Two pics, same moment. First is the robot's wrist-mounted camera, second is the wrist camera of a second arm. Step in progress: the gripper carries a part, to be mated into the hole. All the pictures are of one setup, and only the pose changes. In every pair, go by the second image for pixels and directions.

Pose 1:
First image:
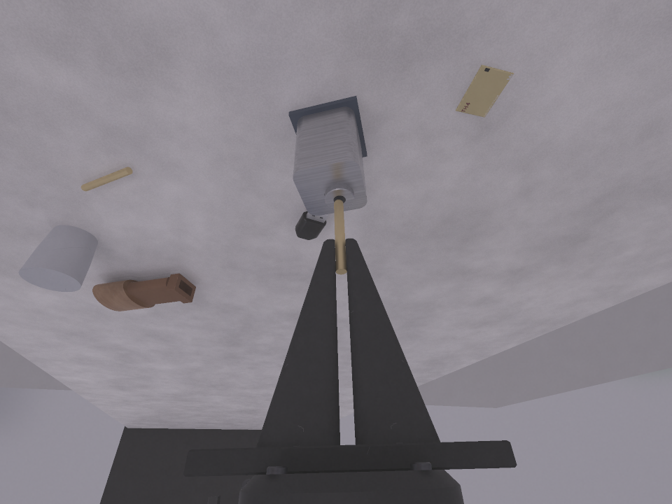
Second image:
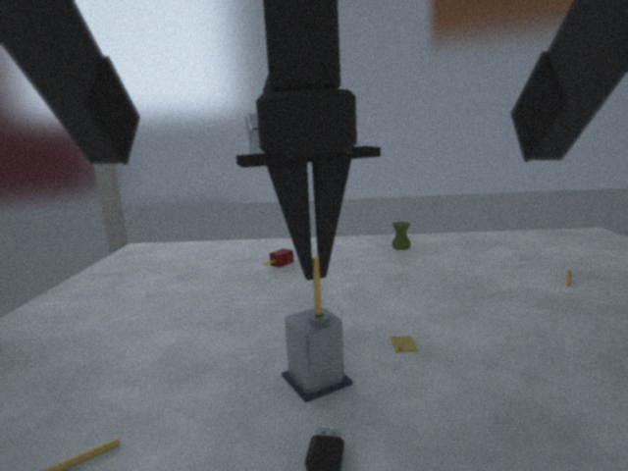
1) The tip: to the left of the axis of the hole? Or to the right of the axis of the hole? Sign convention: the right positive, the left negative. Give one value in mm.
-0.4

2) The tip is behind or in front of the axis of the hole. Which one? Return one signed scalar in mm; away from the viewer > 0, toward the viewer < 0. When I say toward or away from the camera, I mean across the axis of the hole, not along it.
-0.5
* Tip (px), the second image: x=318, y=315

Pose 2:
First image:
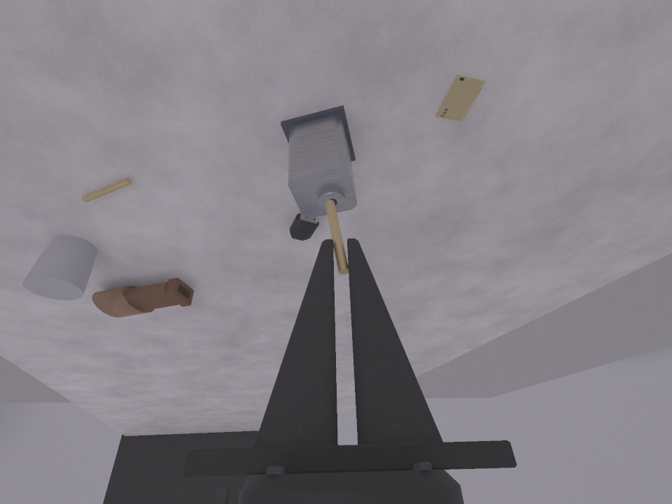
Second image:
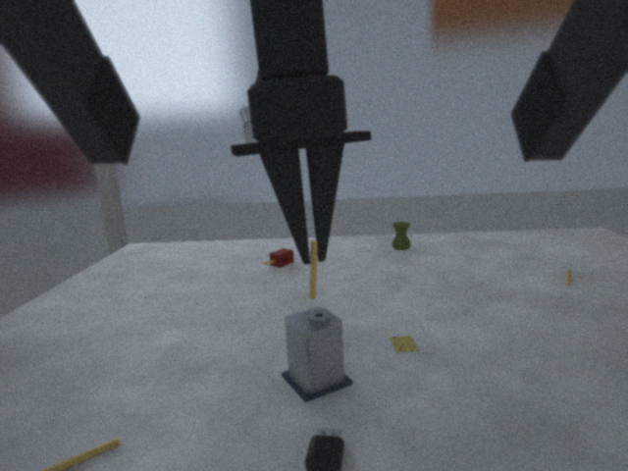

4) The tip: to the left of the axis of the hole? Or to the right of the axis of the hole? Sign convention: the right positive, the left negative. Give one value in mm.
-4.0

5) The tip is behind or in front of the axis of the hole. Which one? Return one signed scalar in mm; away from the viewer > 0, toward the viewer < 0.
+9.0
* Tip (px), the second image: x=312, y=299

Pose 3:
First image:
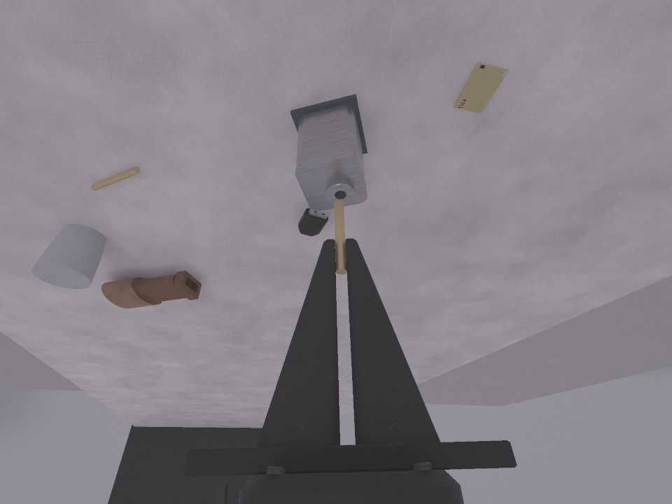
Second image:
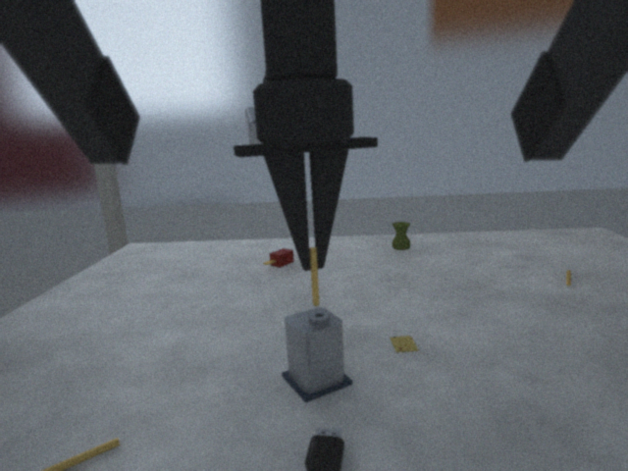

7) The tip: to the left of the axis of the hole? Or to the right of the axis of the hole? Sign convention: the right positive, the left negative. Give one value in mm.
-1.6

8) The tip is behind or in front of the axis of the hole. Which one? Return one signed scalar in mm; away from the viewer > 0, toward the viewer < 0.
+1.6
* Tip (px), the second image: x=316, y=306

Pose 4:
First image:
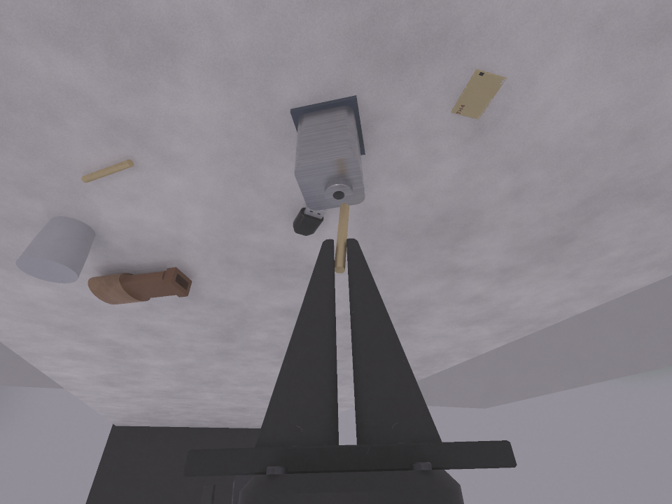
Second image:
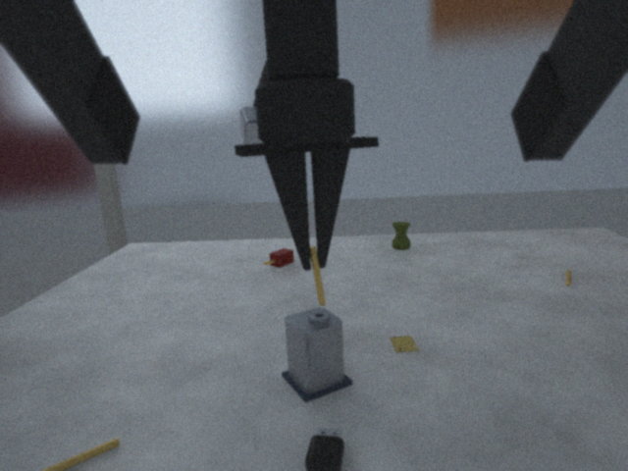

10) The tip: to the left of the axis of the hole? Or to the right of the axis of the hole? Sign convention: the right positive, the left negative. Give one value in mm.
+2.7

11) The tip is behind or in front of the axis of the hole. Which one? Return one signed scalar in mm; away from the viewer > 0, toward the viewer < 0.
+0.7
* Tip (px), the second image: x=322, y=305
